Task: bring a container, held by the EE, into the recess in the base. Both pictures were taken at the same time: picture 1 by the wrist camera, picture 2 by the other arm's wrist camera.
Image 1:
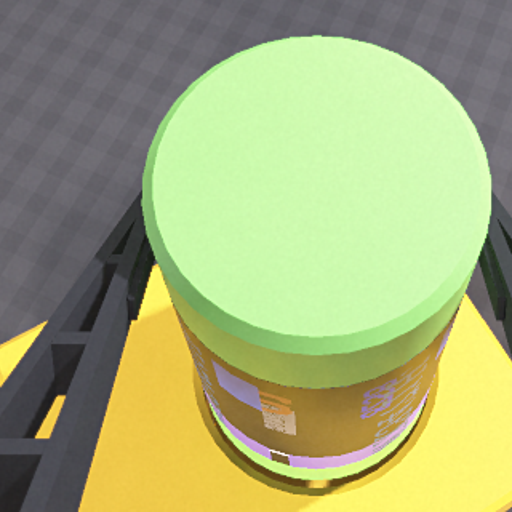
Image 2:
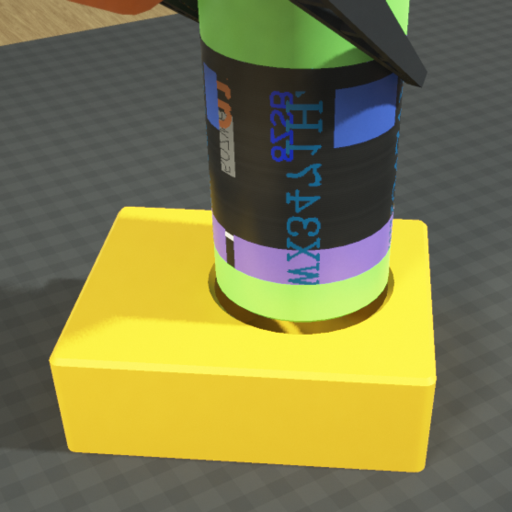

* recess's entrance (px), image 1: (316, 359)
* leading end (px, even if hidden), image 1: (316, 357)
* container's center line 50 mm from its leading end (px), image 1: (316, 285)
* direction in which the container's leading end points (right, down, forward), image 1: [0.00, 0.58, 0.81]
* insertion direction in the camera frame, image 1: [0.00, 0.58, 0.81]
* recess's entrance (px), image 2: (301, 278)
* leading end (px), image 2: (302, 274)
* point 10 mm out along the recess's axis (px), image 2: (301, 252)
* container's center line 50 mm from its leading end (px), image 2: (303, 133)
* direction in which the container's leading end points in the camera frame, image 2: [-0.01, 0.78, 0.62]
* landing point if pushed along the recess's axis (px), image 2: (302, 277)
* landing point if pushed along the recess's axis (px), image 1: (316, 358)
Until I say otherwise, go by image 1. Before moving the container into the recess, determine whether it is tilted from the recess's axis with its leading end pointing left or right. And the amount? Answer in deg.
0°
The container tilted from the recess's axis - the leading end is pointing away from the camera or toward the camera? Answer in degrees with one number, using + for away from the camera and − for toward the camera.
0
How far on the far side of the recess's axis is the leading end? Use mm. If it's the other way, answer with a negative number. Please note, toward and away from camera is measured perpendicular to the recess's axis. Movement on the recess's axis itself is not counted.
0.3
